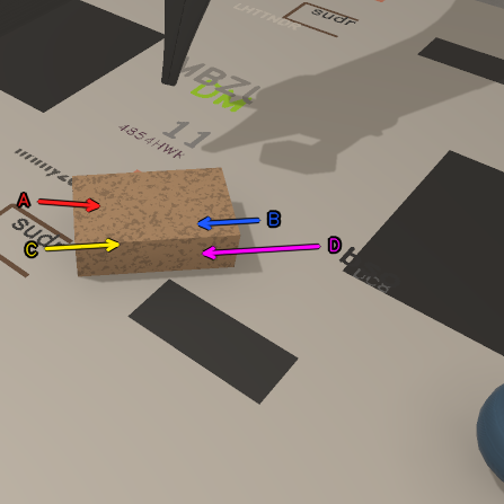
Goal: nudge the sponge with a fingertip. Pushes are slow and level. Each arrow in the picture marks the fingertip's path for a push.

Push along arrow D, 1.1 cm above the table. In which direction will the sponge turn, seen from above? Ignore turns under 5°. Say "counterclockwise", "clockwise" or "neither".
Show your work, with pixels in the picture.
The push goes from [318, 246] to [204, 253].
In the picture, it goes mostly left.
The center of mass is at [151, 220].
The push's line passes below the center of mass.
Pushing left, below the center of mass, turns it clockwise.
Answer: clockwise
